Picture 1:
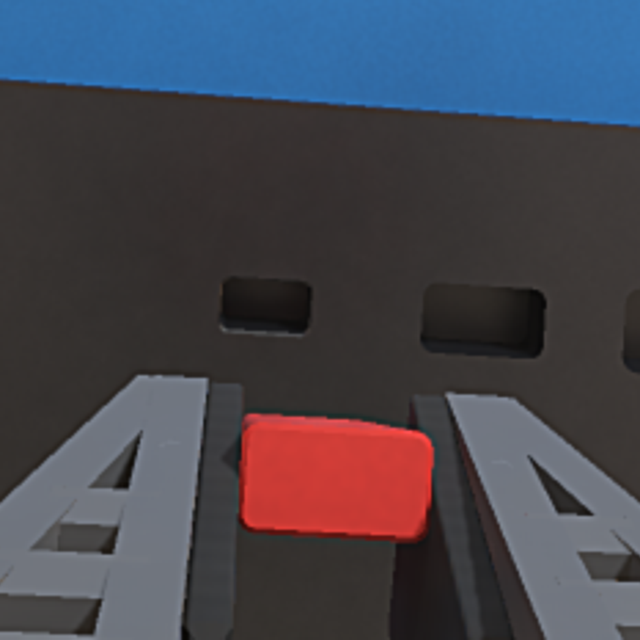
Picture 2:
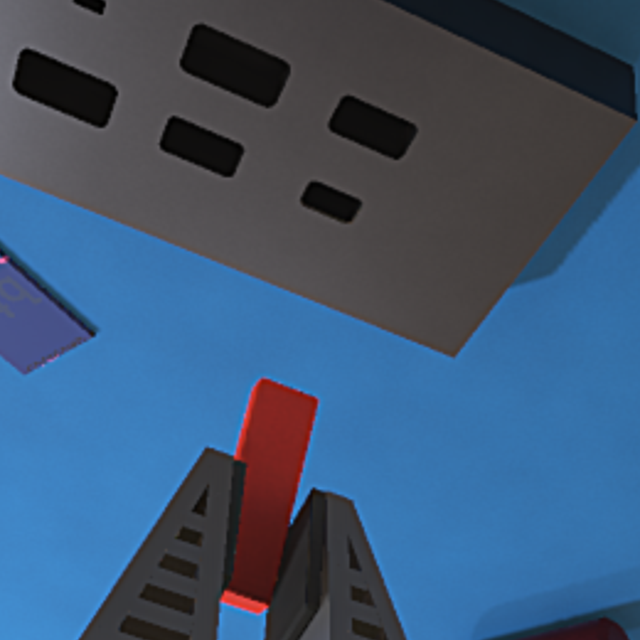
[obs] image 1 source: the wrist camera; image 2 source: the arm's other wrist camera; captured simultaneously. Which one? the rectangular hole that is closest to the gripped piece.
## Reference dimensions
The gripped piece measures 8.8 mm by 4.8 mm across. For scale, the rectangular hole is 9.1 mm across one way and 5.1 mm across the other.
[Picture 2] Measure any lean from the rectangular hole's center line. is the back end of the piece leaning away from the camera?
yes
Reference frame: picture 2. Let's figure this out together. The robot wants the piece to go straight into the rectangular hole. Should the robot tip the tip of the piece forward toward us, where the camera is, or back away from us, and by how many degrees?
Back away from us, 13 degrees.
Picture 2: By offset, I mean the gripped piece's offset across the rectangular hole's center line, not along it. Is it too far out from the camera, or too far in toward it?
Too far in toward the camera, 3 mm.
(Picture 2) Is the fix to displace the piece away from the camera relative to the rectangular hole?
Yes
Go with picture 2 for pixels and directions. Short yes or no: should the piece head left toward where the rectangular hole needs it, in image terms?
No
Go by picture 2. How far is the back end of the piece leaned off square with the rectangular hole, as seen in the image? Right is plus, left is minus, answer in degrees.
-3°
